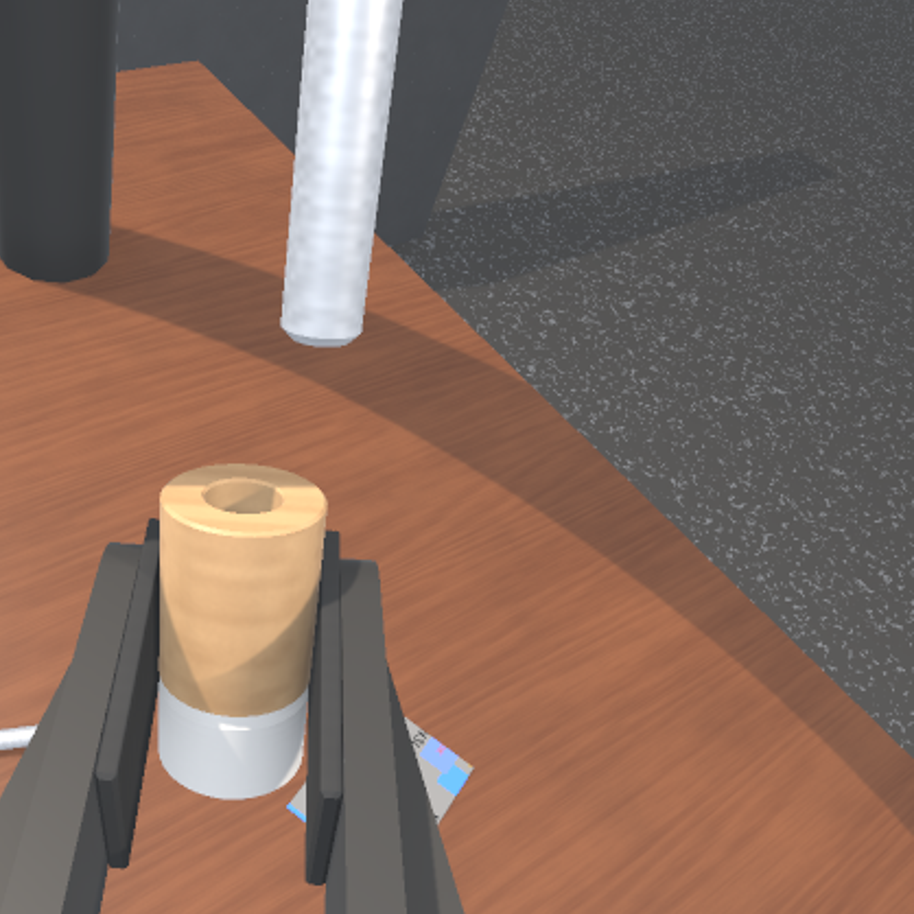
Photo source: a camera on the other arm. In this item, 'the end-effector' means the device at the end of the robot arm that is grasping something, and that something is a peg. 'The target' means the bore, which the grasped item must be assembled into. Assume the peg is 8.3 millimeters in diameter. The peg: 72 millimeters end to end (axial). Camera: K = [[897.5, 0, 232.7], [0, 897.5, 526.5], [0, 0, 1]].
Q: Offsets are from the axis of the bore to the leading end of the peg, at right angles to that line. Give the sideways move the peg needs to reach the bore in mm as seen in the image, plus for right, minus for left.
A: -7.1 mm

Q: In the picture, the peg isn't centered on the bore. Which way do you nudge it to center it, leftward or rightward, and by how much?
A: Leftward, 7.1 mm
